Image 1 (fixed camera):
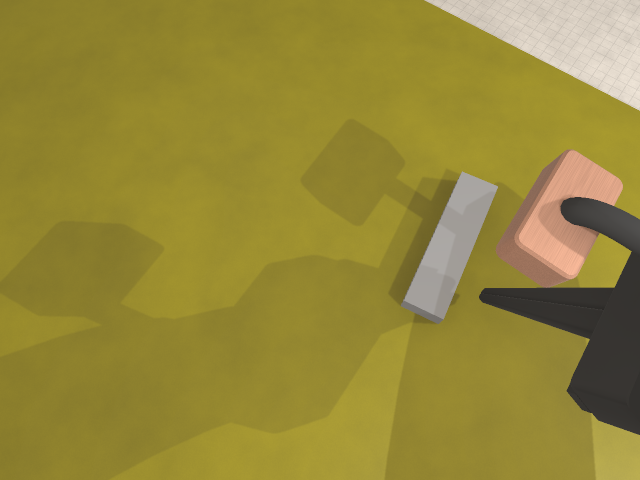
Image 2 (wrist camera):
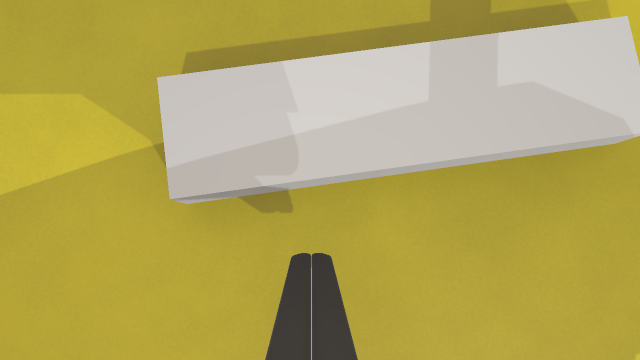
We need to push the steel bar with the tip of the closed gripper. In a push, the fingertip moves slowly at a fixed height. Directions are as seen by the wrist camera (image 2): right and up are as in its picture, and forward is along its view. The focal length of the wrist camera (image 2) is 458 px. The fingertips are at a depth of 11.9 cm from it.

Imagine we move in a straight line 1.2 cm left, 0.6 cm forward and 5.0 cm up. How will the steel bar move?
It slides, and turns clockwise by about 25° (seen from above).

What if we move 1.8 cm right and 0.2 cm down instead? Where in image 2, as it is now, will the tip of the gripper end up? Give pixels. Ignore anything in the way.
(380, 270)

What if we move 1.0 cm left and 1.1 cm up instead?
(272, 217)
